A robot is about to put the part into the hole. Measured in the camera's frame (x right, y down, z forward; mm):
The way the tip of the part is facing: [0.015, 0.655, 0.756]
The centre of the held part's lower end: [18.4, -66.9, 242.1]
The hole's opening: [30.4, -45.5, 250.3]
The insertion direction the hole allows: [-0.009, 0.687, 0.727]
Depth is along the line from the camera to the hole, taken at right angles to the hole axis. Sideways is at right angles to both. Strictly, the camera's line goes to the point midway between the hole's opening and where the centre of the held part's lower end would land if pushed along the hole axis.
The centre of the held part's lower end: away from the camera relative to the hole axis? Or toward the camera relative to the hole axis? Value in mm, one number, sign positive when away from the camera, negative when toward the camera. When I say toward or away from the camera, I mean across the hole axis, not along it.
8
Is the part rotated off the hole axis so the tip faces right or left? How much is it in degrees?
right, 1 degree
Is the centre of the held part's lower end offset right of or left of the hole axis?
left
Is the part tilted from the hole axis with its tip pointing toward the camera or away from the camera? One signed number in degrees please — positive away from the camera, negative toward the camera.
3
